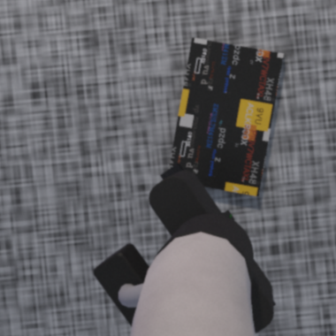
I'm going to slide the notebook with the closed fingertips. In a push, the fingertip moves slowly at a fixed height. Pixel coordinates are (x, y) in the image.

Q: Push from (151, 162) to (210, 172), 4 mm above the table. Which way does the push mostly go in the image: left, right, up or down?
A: right

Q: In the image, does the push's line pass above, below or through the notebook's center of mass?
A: Below it

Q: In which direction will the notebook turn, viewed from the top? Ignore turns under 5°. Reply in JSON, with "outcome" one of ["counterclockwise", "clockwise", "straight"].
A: {"outcome": "counterclockwise"}
